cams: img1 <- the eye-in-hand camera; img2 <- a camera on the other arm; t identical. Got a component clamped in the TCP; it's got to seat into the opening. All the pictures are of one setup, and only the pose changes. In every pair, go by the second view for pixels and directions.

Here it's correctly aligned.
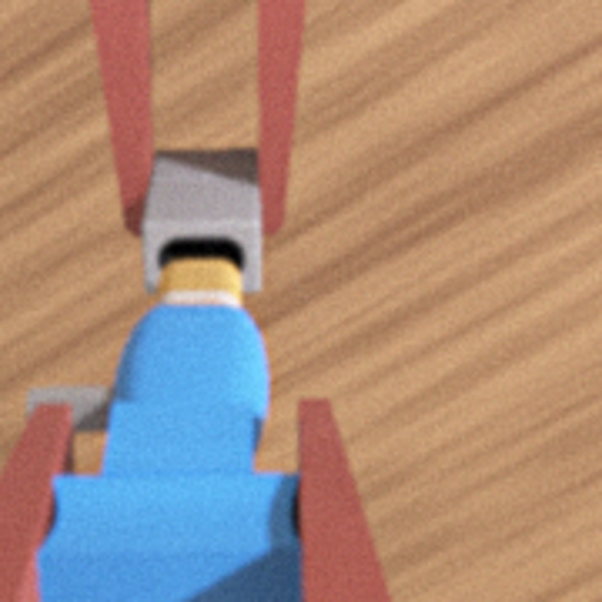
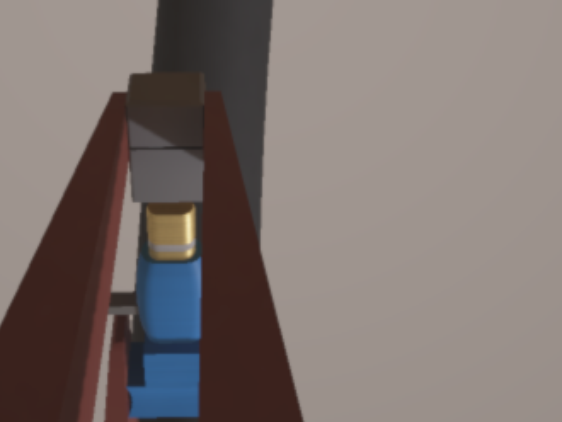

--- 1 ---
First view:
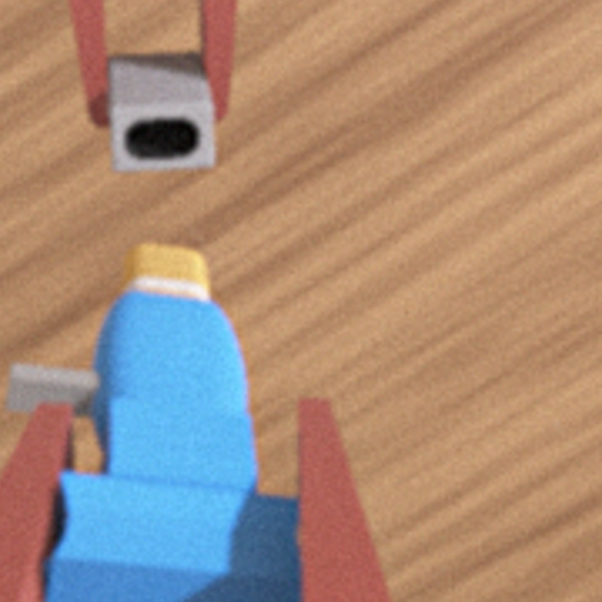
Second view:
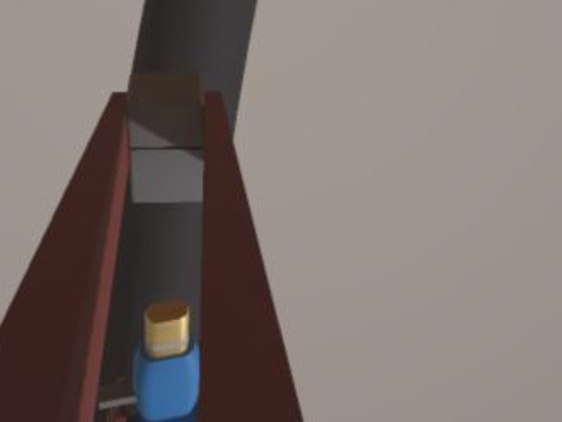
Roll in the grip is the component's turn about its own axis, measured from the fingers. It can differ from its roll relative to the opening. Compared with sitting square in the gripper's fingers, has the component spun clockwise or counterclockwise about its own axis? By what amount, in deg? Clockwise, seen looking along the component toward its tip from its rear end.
Clockwise, 12°

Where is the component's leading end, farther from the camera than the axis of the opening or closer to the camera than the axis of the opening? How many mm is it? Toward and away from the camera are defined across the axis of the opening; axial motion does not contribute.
Farther, 1.0 mm

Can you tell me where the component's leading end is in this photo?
x=167, y=311

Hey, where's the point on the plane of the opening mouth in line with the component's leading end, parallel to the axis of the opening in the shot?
x=161, y=182
